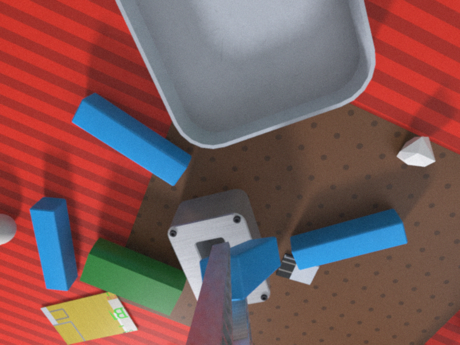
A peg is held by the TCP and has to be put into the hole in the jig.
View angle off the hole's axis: 38.5°
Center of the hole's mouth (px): [213, 252]
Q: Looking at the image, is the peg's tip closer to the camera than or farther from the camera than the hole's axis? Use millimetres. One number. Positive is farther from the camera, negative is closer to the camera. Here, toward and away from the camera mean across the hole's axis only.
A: -13.6
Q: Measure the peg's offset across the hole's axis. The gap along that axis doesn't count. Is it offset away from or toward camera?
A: Toward
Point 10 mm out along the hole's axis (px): [211, 261]
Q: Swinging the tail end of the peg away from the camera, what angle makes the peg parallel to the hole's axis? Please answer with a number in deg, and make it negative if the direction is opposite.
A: +27.2
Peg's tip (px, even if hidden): [264, 252]
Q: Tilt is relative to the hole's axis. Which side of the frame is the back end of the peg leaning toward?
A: Left
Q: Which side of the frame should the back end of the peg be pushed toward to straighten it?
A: Right
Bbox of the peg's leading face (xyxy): [249, 237, 279, 267]
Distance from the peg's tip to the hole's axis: 39.1 mm
